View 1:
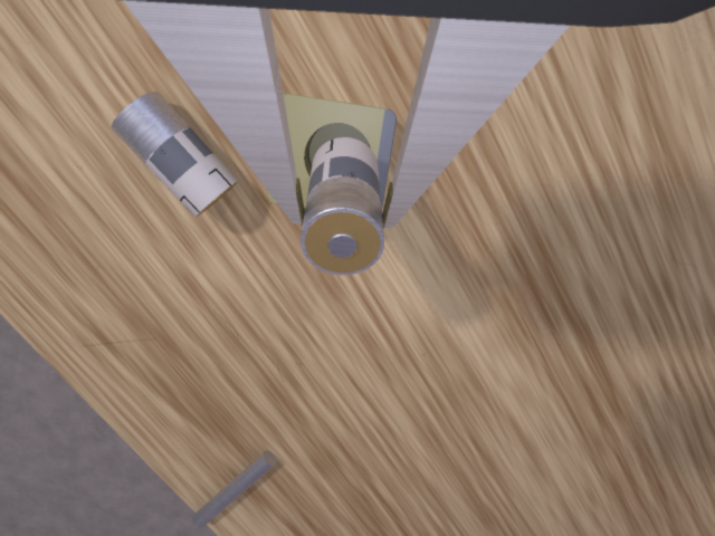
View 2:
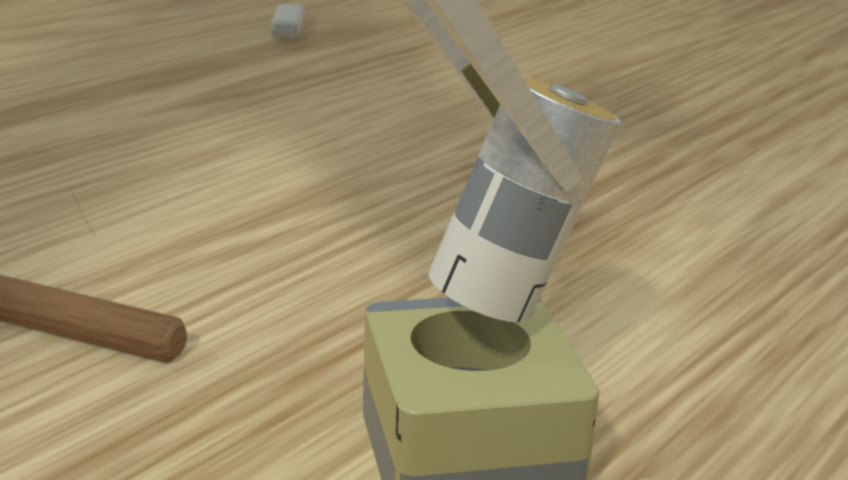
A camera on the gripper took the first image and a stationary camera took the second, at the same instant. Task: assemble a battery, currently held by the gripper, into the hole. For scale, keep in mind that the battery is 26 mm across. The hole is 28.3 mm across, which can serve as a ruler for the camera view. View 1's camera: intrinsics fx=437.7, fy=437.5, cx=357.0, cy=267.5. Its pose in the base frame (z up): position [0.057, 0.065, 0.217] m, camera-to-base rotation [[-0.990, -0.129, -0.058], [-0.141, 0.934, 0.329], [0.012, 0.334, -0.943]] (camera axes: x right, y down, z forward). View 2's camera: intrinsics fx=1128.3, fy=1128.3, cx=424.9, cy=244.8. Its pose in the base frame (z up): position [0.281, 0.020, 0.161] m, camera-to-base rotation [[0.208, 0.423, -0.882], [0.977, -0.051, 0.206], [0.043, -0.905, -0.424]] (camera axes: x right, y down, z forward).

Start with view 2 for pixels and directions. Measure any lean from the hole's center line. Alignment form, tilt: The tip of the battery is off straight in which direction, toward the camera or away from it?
The tip is off straight by 8° toward the camera.

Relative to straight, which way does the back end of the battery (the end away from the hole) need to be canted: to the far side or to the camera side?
Camera side

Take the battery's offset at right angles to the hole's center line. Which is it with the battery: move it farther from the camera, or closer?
Move it closer to the camera, 3.9 mm.

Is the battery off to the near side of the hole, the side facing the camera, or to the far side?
far

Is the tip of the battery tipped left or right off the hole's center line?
left

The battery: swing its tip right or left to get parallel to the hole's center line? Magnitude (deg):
19 deg right

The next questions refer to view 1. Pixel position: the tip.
(345,168)

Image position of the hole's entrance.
(338,158)

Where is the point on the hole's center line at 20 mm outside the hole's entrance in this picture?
(336,163)

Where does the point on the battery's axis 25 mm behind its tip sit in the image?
(344,201)

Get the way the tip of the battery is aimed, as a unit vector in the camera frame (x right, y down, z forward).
[0.00, -0.64, 0.76]

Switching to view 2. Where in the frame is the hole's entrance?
(470,339)

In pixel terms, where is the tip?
(479,295)

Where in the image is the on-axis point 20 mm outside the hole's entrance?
(476,262)

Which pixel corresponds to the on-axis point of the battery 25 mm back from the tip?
(522,199)

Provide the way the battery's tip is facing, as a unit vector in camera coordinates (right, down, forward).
[-0.37, 0.88, 0.29]

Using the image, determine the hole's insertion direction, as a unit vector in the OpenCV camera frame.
[-0.04, 0.90, 0.42]

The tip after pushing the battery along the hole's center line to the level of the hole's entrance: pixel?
(476,331)

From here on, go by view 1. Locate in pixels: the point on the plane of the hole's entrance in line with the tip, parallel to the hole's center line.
(345,165)

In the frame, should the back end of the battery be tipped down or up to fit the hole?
up
